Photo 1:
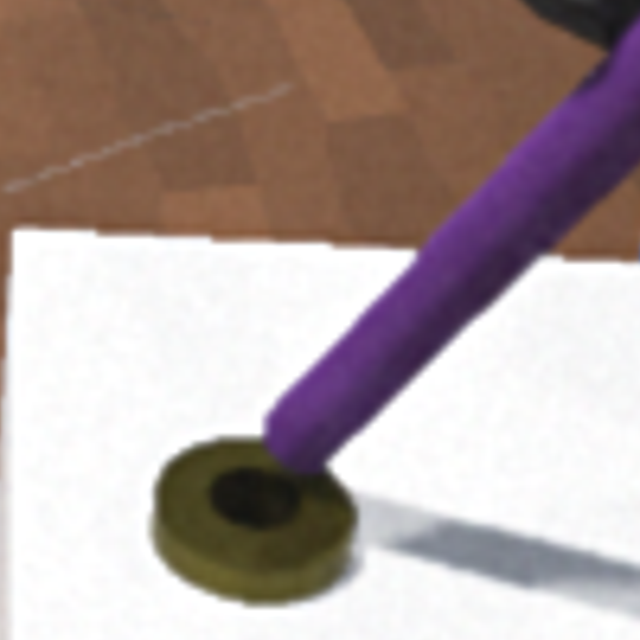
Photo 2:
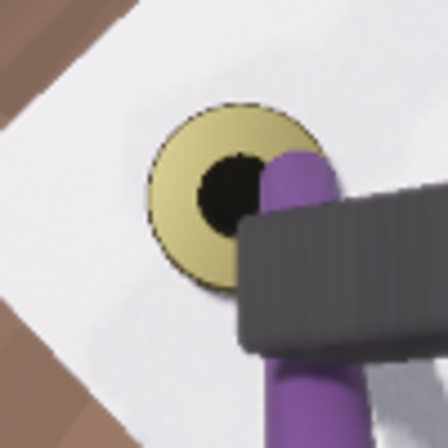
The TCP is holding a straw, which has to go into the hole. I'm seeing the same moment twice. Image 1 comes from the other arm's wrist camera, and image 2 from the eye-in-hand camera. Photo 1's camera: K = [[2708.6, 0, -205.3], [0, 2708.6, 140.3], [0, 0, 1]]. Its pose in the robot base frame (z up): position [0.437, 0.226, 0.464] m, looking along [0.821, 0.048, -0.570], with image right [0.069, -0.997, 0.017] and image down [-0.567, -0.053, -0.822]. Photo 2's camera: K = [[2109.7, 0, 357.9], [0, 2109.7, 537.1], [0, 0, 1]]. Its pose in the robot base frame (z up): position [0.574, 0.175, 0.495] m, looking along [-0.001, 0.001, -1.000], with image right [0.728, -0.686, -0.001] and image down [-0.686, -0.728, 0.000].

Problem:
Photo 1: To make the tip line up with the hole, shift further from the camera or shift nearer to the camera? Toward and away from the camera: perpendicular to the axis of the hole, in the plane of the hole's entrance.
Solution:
Nearer
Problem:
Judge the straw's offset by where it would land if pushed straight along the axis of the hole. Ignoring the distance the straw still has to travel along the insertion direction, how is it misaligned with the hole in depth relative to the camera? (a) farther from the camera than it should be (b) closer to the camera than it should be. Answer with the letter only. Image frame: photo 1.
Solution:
a
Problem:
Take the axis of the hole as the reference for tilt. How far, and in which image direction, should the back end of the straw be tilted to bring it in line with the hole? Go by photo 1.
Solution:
23° to the left
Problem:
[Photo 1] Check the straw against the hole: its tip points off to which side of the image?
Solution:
Left
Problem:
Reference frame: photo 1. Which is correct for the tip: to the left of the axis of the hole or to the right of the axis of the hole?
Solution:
Right
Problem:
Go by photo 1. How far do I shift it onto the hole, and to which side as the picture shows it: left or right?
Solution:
2.4 mm to the left
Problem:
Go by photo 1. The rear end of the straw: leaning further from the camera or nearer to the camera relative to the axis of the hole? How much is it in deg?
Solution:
Nearer, 12°
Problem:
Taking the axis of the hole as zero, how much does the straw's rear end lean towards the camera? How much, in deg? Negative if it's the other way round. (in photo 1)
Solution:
+12
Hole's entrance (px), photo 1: (254, 498)
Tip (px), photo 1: (298, 437)
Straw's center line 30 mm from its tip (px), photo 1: (525, 208)
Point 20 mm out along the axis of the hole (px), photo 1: (288, 278)
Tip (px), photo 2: (299, 188)
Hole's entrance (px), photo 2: (240, 197)
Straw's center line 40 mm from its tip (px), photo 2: (315, 384)
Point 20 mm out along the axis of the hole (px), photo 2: (223, 149)
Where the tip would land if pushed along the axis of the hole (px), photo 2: (300, 195)
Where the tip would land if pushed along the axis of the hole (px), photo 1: (293, 469)
